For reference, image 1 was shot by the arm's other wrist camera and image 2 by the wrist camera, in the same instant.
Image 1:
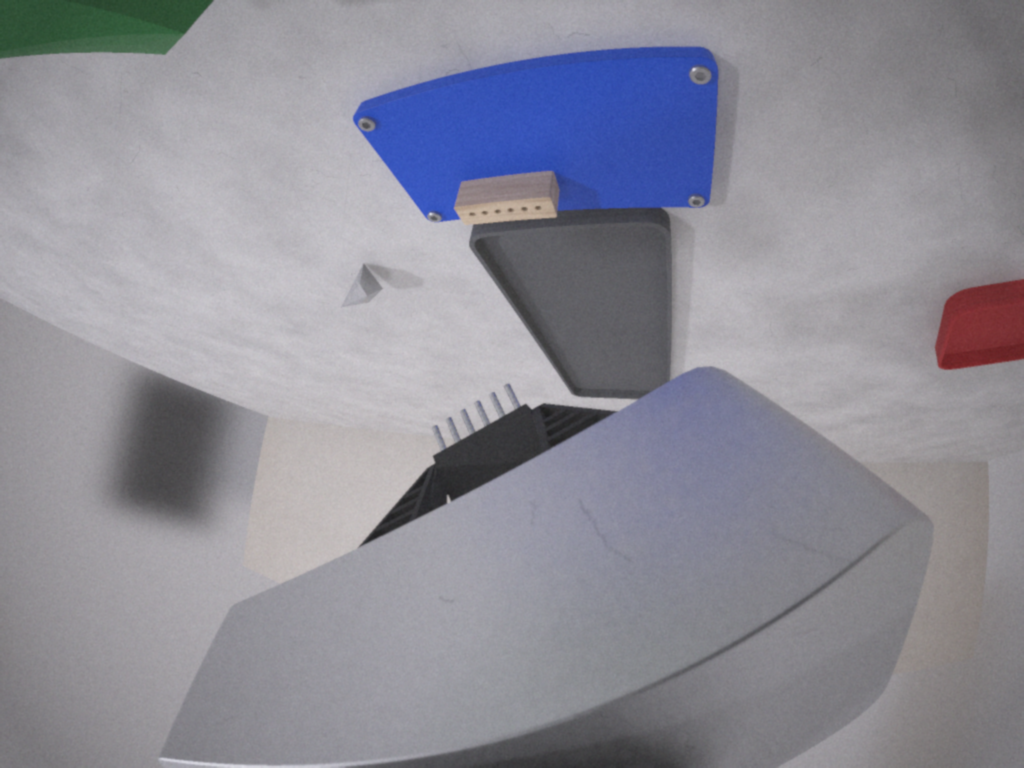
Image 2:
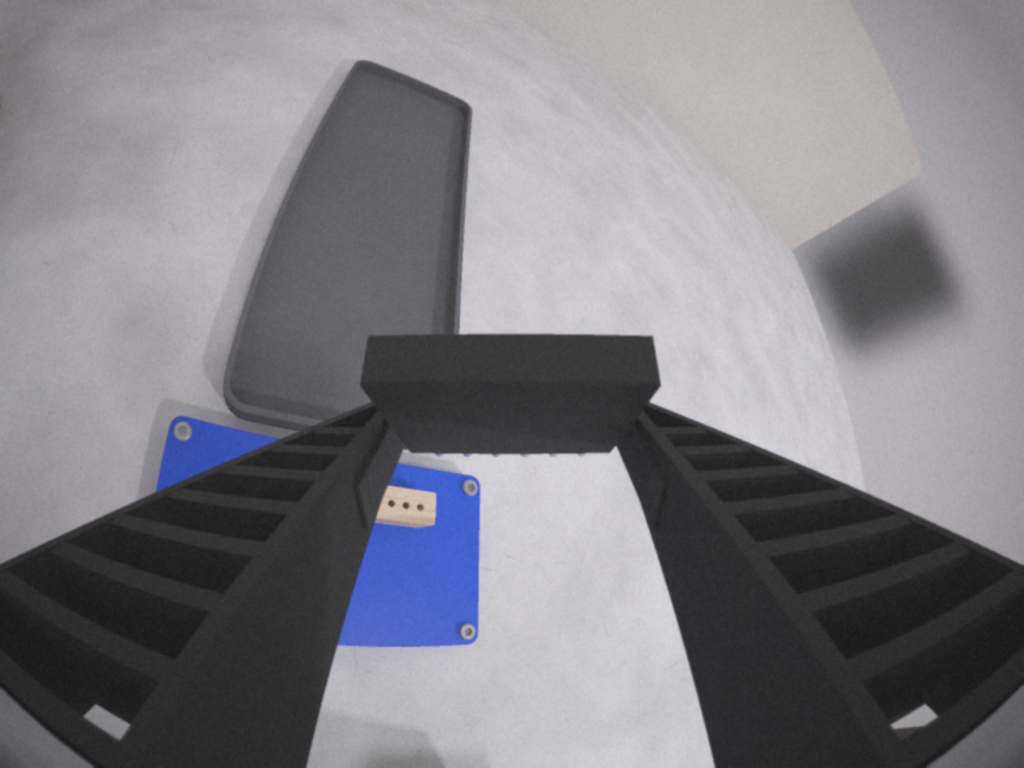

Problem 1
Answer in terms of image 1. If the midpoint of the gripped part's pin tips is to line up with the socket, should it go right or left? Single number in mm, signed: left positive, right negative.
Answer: 0.0
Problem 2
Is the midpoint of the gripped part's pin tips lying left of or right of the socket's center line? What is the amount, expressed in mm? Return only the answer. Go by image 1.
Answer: 0.0 mm
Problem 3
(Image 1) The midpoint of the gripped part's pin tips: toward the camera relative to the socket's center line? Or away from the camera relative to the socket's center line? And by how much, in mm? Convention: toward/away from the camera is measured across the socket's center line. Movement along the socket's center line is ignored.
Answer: toward, 0.1 mm
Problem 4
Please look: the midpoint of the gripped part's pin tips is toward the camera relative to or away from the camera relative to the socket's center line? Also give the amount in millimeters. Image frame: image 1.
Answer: toward, 0.1 mm
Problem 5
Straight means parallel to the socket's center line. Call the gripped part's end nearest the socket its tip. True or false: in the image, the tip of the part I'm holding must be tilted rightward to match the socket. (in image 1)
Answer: True
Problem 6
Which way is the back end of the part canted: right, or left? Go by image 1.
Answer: It's canted right.
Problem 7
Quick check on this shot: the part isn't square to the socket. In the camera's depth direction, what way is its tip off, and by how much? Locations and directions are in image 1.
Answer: Away from the camera, 16°
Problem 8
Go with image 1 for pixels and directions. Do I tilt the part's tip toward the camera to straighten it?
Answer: Yes.
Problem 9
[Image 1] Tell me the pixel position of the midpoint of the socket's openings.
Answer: (504, 211)
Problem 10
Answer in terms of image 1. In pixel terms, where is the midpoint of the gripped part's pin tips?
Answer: (469, 406)
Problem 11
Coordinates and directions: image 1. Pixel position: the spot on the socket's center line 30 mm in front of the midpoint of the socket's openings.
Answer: (491, 280)
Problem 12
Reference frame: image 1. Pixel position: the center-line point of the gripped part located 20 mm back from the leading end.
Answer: (496, 465)
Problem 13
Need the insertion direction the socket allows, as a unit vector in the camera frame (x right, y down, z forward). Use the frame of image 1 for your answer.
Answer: [0.14, -0.95, 0.27]
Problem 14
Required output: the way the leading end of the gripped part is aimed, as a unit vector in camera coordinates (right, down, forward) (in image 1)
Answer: [-0.41, -0.82, 0.41]
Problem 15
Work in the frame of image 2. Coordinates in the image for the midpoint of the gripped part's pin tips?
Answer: (510, 451)
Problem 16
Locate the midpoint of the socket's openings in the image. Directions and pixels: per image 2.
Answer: (384, 502)
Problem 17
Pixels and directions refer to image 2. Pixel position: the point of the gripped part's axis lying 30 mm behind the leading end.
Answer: (510, 378)
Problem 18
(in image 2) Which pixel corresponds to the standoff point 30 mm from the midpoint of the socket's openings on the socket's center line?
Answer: (418, 488)
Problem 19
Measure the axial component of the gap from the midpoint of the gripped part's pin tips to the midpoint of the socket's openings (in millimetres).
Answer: 73.2 mm
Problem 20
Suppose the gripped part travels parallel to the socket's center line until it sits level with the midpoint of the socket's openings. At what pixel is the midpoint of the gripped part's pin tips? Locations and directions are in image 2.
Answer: (384, 502)
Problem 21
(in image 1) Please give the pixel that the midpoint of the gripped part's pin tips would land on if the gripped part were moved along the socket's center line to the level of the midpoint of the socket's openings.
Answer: (504, 211)
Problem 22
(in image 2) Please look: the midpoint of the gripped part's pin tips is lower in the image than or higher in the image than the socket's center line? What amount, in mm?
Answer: lower, 0.1 mm
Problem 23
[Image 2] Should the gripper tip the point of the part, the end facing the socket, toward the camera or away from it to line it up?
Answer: Toward the camera
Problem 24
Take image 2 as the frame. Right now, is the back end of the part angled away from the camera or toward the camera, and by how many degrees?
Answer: Toward the camera, 31 degrees
